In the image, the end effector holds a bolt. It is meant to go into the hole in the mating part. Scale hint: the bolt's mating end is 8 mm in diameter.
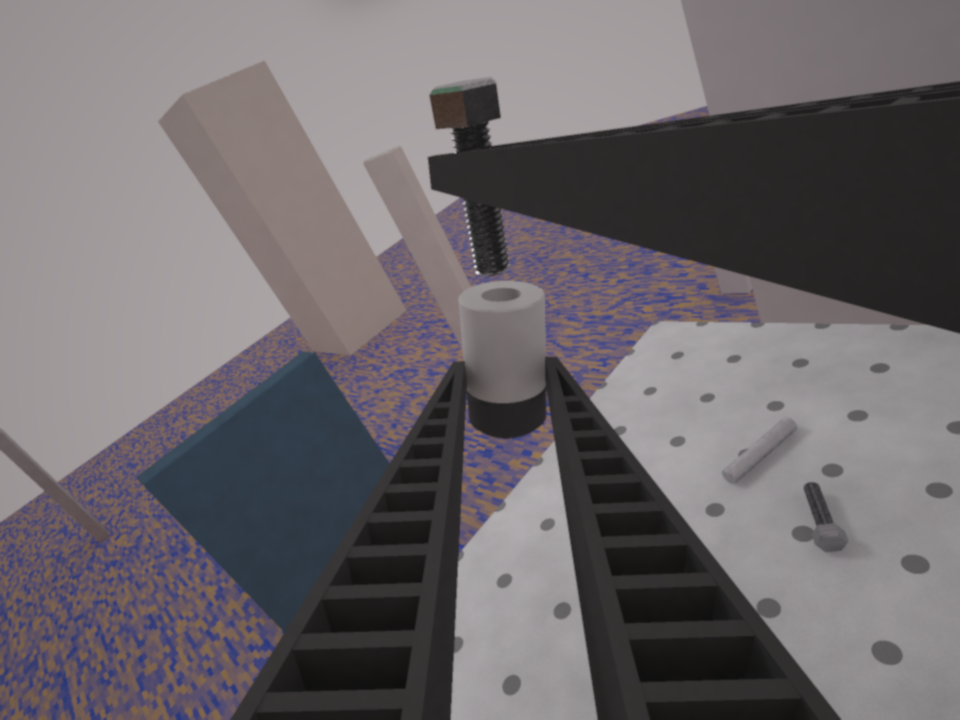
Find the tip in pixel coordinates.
(492, 269)

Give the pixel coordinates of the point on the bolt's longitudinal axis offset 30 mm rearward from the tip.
(469, 124)

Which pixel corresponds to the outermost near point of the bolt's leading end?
(493, 276)

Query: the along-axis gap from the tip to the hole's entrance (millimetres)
5.9 mm

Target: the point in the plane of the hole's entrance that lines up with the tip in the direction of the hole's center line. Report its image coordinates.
(494, 295)

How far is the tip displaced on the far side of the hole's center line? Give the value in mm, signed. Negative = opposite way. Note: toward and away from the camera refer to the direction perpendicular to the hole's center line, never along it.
-0.1

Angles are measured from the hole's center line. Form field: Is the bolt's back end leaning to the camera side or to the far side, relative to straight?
The back end leans 3.2° to the camera side.

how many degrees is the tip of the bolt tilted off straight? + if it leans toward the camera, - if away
-3.2°

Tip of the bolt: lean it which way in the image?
Left
